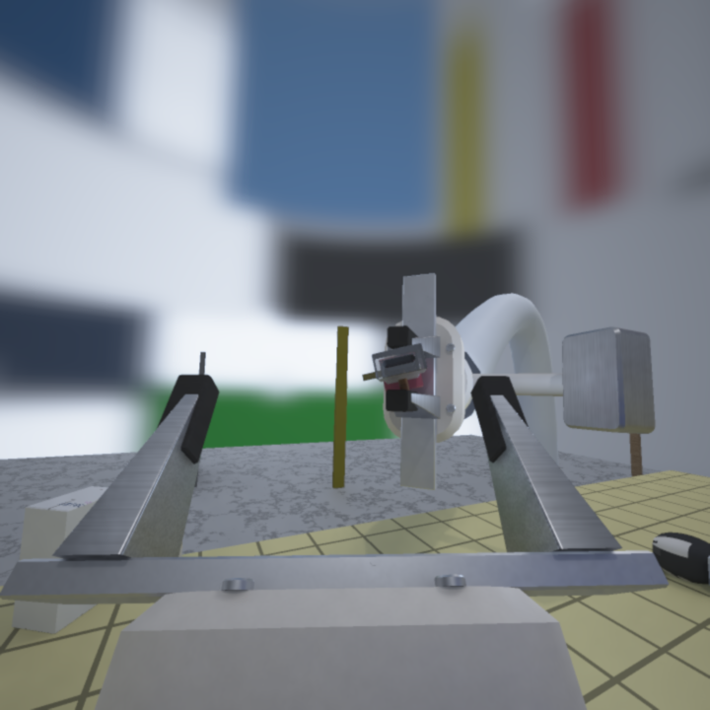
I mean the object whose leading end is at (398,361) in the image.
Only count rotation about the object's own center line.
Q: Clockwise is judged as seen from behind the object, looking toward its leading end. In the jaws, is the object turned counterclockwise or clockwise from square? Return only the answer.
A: clockwise
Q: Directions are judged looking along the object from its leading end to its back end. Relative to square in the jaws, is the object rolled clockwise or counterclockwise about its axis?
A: counterclockwise
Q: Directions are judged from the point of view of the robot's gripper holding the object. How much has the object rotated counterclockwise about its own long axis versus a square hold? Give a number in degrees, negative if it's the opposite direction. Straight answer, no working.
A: -14
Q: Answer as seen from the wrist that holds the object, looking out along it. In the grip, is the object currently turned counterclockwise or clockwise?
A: clockwise
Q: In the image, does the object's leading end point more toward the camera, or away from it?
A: toward
